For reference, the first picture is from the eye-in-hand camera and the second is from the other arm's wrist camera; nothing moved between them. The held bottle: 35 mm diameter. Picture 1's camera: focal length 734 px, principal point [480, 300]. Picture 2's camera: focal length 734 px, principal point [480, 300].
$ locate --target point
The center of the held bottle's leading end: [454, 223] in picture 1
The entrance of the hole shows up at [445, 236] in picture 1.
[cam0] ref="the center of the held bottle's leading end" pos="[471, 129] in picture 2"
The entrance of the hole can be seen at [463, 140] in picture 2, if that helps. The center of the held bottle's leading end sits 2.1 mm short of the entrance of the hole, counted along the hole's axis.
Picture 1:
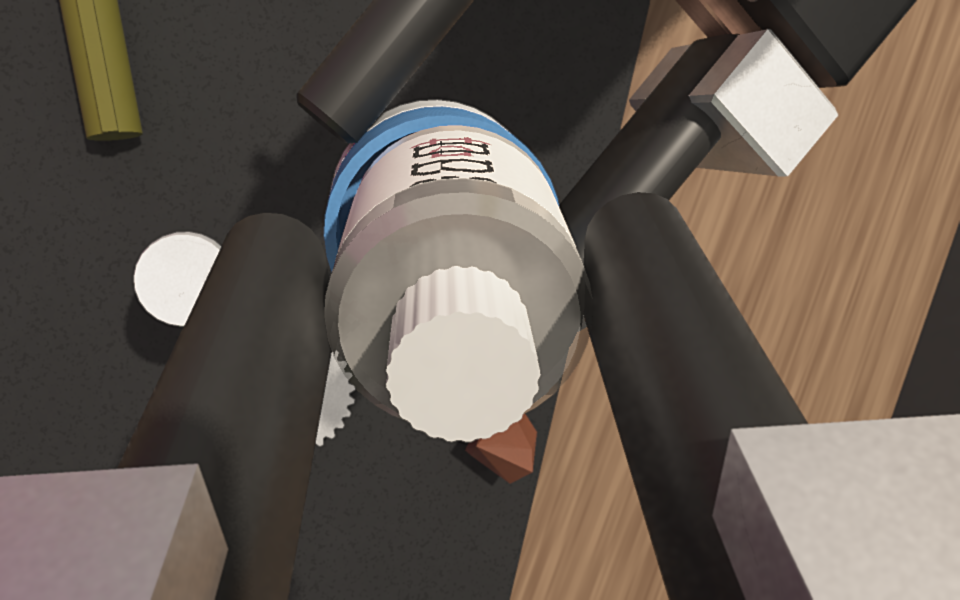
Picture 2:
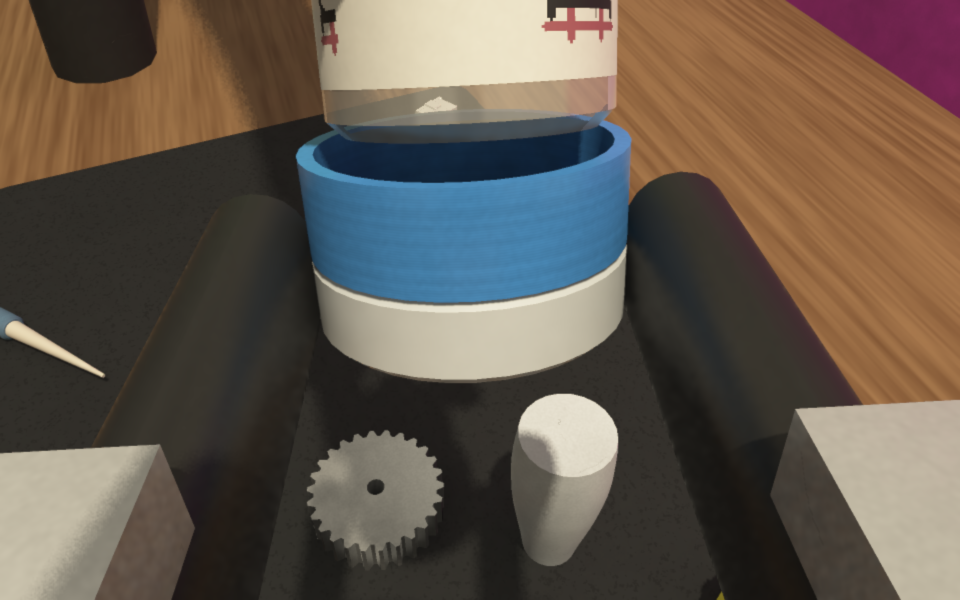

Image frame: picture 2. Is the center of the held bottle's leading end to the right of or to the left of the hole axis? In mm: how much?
1.0 mm right
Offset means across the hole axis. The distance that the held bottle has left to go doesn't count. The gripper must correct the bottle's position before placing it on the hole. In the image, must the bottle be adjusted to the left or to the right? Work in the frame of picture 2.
To the left
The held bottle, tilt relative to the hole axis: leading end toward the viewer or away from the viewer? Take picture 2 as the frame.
Toward
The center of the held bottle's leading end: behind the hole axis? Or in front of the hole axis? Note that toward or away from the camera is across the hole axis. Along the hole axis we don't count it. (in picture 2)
In front
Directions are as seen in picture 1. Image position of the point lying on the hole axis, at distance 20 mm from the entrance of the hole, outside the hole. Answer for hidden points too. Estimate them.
[458, 274]
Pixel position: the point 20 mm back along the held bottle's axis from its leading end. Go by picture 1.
[457, 271]
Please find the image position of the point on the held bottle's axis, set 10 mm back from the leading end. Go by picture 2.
[467, 43]
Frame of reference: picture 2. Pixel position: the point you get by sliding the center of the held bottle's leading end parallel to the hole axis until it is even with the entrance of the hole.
[472, 146]
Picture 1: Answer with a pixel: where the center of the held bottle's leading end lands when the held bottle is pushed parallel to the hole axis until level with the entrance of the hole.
[452, 220]
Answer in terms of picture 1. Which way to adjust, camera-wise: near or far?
Far.
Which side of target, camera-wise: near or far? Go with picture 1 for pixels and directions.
Near.
